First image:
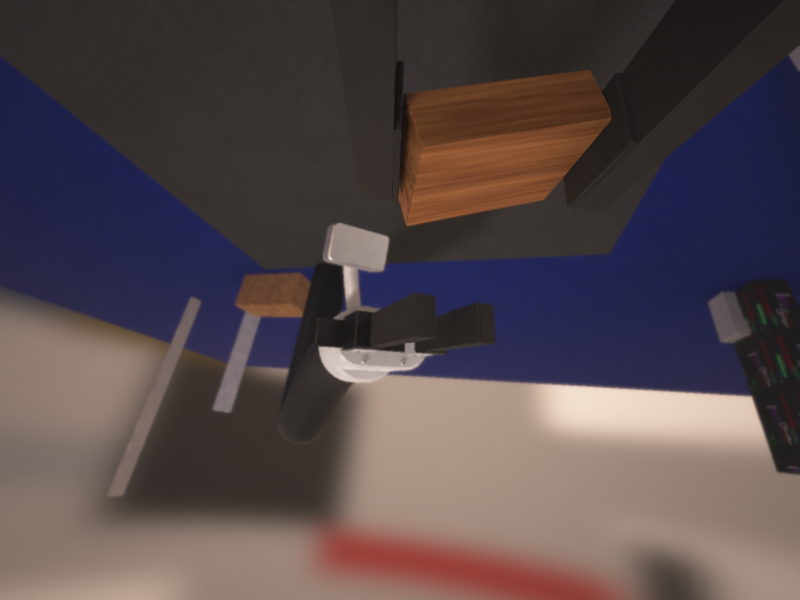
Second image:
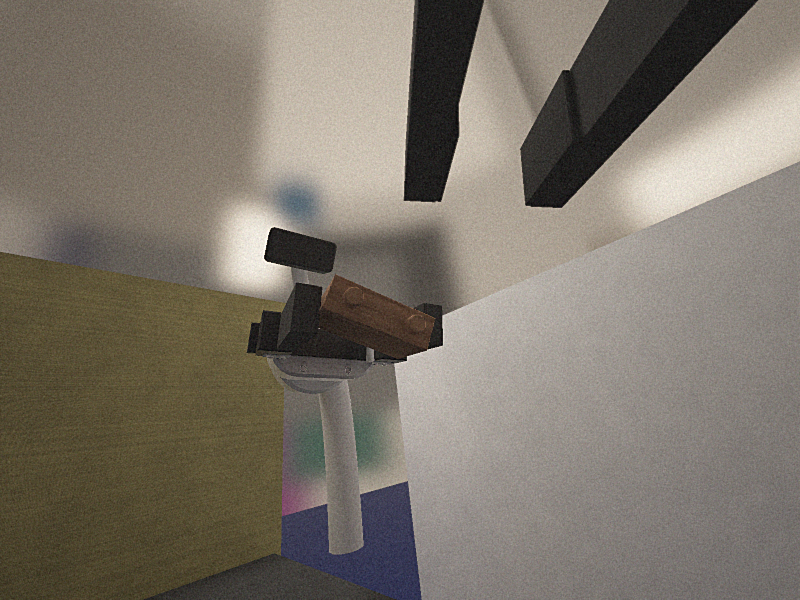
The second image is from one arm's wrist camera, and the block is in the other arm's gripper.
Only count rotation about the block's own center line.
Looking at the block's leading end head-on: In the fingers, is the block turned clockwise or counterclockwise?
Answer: Clockwise
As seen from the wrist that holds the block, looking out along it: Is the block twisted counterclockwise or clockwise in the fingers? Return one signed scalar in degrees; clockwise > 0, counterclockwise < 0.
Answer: -16
